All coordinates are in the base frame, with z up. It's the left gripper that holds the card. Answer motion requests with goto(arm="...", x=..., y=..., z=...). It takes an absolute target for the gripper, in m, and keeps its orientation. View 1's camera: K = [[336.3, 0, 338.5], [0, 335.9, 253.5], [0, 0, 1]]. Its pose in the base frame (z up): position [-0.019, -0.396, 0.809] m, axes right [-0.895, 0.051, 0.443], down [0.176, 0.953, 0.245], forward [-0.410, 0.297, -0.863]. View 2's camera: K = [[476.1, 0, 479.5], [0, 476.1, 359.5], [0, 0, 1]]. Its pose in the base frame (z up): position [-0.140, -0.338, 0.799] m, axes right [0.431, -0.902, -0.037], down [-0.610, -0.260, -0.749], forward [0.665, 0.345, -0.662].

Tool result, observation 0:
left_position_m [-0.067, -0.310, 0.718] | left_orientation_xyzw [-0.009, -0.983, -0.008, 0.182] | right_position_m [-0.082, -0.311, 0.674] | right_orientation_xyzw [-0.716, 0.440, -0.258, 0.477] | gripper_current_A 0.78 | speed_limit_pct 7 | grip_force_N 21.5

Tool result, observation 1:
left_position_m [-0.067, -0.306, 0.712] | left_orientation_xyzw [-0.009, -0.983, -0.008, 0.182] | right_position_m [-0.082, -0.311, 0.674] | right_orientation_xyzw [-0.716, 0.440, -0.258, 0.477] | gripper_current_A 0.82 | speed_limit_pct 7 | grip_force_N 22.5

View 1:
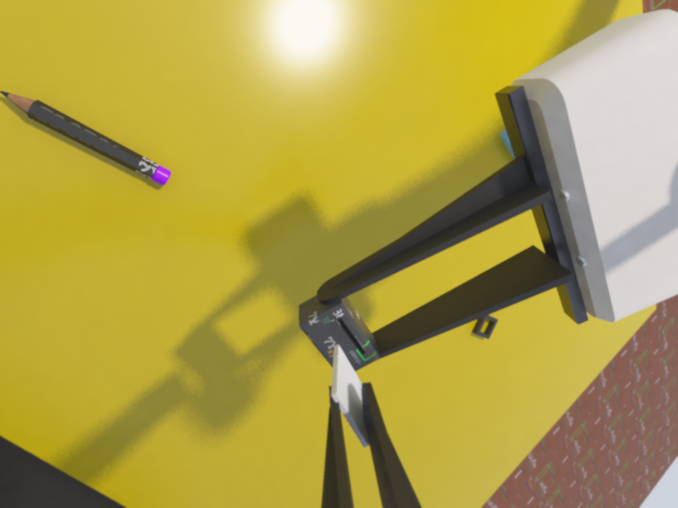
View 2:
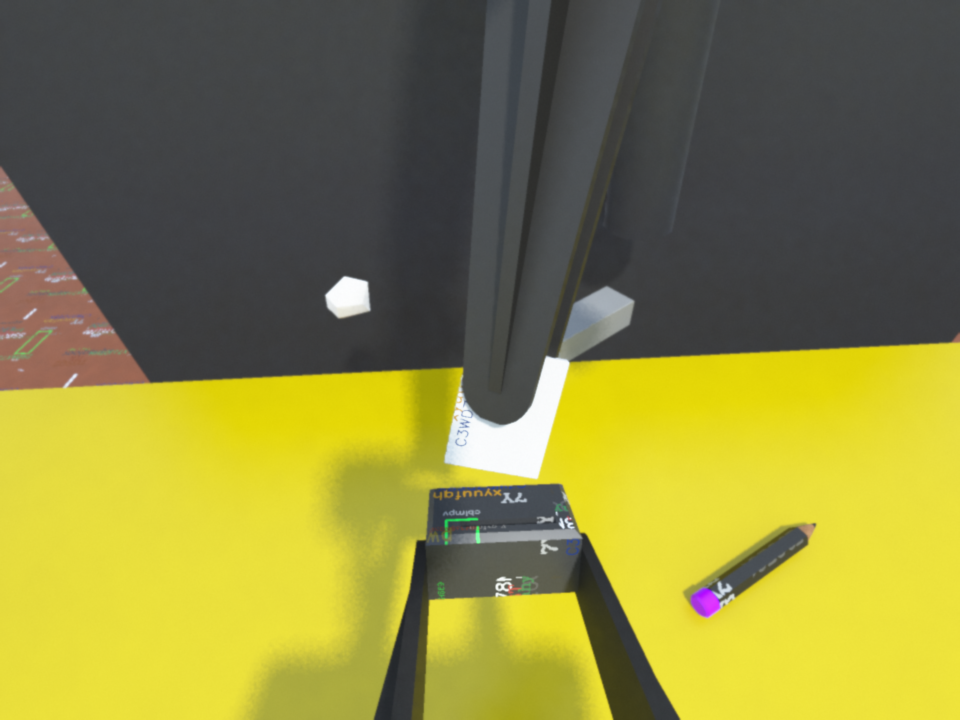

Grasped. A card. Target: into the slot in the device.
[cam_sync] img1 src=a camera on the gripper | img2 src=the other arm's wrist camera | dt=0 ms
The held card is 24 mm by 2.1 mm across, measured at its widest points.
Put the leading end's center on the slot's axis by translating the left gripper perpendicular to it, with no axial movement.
goto(arm="left", x=-0.069, y=-0.312, z=0.714)
